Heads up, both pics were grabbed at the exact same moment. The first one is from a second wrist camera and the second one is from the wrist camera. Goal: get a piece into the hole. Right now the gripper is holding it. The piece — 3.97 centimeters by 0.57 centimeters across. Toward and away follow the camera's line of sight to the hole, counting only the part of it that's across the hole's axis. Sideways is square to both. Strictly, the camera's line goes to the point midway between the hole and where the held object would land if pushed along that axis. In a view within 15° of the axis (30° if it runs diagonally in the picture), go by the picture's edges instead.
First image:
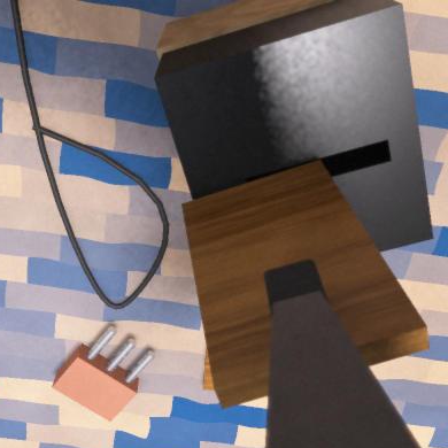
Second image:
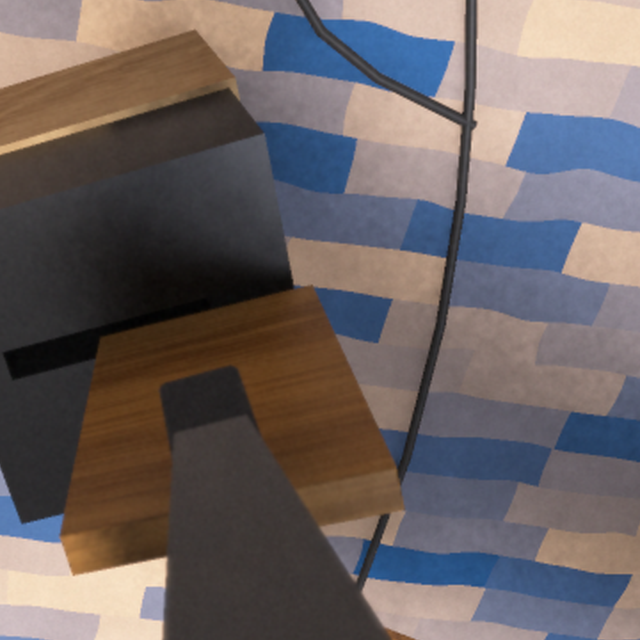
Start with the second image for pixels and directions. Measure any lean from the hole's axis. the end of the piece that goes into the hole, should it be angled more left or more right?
left

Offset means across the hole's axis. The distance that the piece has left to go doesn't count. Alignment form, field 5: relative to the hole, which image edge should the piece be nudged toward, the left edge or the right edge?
Left edge

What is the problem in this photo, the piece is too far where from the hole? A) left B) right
B

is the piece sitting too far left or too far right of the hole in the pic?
too far right

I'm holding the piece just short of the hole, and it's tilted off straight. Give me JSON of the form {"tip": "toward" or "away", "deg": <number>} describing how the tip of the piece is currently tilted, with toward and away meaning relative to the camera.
{"tip": "away", "deg": 7.0}

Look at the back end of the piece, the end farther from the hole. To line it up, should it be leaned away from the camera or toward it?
Away
